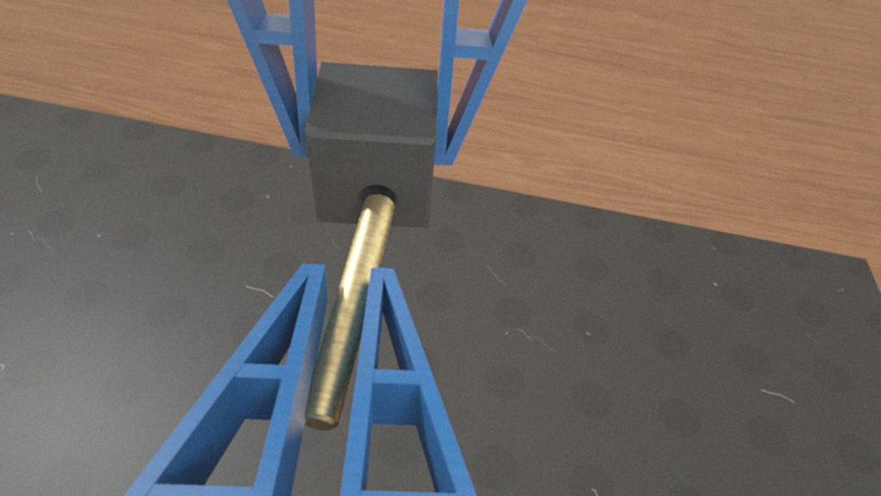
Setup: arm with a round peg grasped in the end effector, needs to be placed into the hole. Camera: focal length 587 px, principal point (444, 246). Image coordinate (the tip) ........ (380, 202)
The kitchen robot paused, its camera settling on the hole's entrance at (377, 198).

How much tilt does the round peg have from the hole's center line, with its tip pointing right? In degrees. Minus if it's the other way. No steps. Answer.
7
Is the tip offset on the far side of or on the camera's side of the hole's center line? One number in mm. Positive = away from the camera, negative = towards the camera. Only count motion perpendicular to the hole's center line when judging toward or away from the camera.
-1.6
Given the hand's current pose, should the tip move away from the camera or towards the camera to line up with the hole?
away
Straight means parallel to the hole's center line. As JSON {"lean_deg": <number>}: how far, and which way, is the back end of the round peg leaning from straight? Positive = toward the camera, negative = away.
{"lean_deg": -3}
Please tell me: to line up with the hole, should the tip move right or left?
left
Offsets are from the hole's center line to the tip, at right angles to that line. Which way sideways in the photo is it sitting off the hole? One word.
right
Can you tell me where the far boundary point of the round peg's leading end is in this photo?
(379, 210)
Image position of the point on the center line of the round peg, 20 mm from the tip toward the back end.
(359, 278)
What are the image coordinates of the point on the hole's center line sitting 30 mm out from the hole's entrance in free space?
(365, 313)
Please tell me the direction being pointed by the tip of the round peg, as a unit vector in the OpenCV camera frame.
[0.14, -0.79, 0.60]
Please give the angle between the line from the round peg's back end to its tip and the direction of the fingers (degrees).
14
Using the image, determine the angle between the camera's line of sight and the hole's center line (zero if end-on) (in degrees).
47
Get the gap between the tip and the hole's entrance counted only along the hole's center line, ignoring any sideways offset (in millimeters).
2.6
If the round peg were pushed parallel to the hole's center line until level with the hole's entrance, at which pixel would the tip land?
(381, 194)
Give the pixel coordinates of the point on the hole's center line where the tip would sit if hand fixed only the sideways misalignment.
(376, 207)
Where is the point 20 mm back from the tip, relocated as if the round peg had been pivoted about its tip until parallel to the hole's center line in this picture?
(372, 277)
